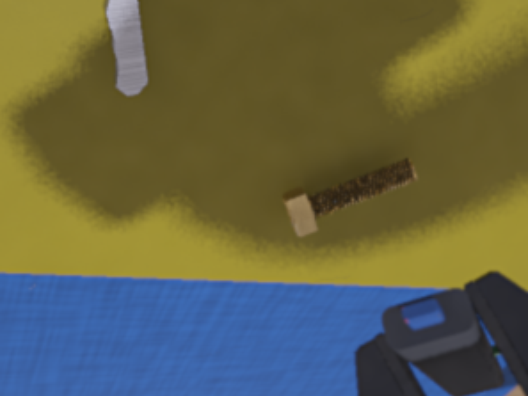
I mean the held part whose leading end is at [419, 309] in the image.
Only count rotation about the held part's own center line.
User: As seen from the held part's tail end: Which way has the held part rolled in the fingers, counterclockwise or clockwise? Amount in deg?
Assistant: counterclockwise, 14 deg
